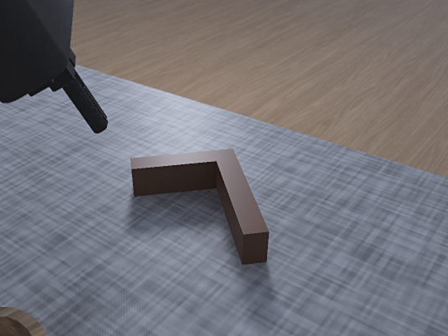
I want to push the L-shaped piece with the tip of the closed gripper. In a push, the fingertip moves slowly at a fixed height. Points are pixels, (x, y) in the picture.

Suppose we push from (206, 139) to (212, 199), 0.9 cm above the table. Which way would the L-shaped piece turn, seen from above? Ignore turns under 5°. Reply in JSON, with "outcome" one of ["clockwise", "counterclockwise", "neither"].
{"outcome": "neither"}
